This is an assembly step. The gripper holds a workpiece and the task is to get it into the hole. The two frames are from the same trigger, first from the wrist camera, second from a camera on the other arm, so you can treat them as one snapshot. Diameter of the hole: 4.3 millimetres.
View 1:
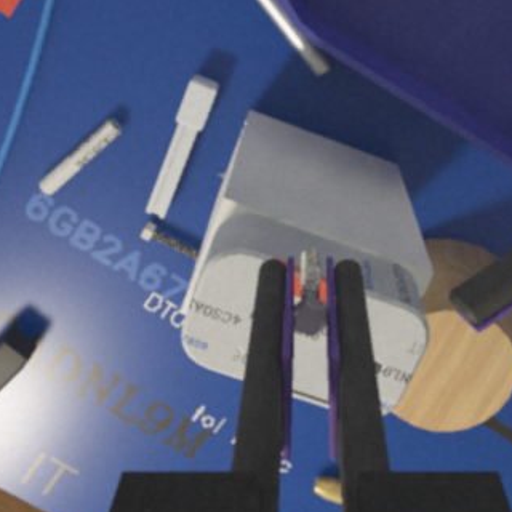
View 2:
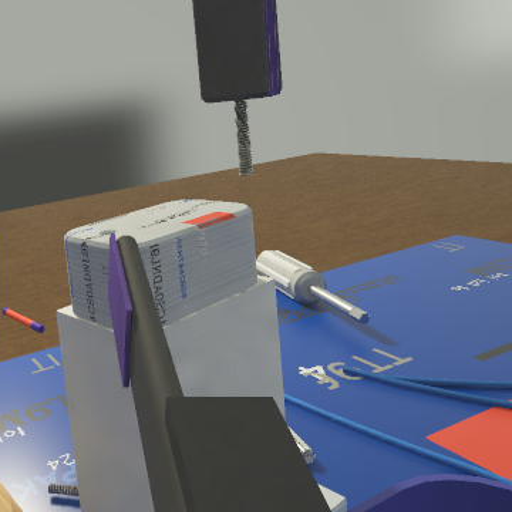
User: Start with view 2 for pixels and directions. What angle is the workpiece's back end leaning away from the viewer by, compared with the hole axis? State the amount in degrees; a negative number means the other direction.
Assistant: 0
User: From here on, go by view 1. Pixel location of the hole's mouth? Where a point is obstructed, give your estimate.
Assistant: (373, 369)
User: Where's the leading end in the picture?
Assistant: (310, 256)
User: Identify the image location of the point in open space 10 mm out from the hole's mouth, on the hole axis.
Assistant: (377, 392)
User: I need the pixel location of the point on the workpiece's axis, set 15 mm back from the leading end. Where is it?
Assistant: (310, 287)
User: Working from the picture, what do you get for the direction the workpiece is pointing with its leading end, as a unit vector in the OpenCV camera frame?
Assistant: [0.00, -0.32, 0.95]
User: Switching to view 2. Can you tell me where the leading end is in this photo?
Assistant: (246, 174)
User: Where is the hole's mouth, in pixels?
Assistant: (108, 232)
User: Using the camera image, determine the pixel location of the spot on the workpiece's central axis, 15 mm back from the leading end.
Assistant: (241, 121)
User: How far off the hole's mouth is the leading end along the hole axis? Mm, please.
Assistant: 13.5 mm
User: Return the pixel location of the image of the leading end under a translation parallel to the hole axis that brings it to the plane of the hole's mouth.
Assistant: (250, 220)
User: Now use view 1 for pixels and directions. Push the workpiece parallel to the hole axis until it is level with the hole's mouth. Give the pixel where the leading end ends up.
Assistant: (310, 232)
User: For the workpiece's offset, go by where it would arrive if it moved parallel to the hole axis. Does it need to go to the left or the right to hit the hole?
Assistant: right
